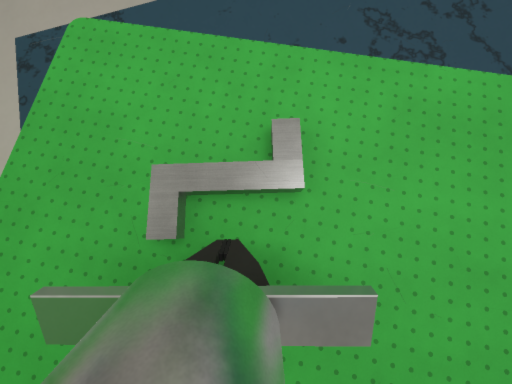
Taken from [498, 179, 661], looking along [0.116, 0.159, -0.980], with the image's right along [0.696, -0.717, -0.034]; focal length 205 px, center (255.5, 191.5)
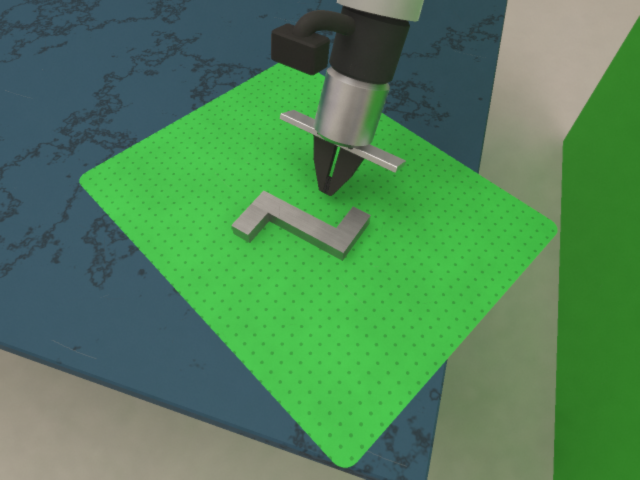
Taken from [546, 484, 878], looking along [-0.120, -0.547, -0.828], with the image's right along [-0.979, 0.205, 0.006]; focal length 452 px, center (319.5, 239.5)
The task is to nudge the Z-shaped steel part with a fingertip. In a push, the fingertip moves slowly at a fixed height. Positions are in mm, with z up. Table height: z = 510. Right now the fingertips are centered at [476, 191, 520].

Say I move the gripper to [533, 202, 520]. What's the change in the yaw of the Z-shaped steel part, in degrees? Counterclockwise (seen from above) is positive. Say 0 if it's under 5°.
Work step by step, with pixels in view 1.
The push goes from [228, 242] to [273, 173].
In view 1, it goes mostly up.
The center of mass is at [228, 178].
The push's line passes right of the center of mass.
Pushing up, right of the center of mass, turns it counterclockwise.
Answer: 12

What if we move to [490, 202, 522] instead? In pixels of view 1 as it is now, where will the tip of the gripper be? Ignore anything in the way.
[231, 216]

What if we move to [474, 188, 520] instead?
[227, 247]

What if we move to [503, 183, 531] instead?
[263, 220]
